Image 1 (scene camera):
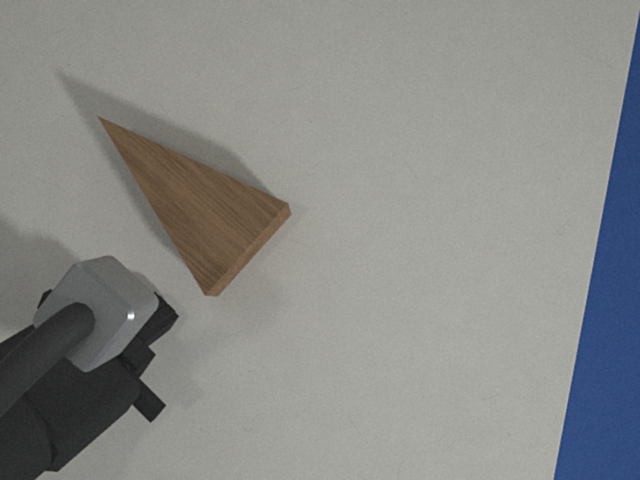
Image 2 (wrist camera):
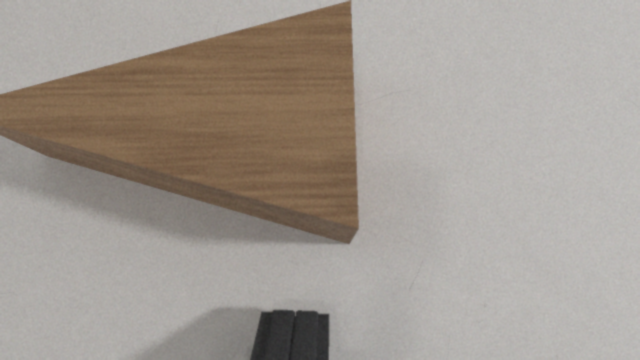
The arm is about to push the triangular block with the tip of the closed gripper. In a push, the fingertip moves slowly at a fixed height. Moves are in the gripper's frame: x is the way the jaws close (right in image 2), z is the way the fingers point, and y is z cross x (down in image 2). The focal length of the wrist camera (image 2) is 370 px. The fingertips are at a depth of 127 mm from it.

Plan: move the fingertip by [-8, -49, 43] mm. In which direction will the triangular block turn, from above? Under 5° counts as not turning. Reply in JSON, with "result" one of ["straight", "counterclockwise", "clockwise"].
{"result": "counterclockwise"}
